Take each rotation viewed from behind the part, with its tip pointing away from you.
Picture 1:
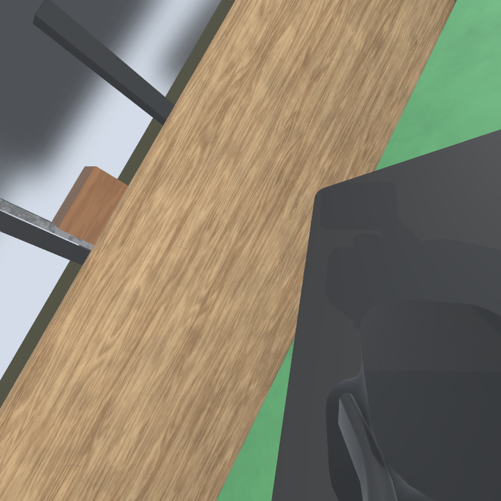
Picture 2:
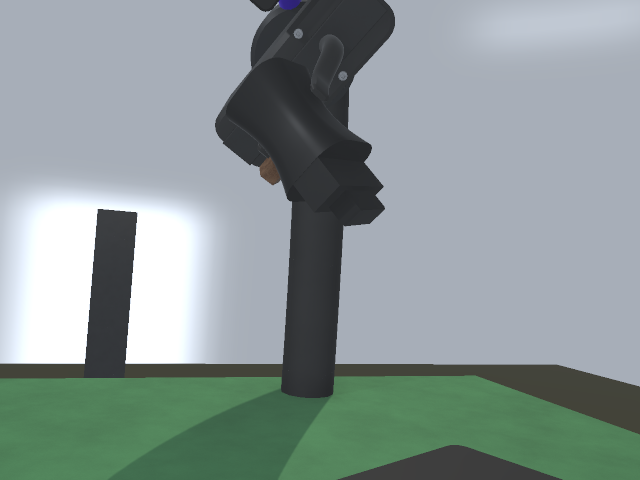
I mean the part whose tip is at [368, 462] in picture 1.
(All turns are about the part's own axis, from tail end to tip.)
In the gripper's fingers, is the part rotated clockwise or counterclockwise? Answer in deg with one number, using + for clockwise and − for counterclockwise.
5
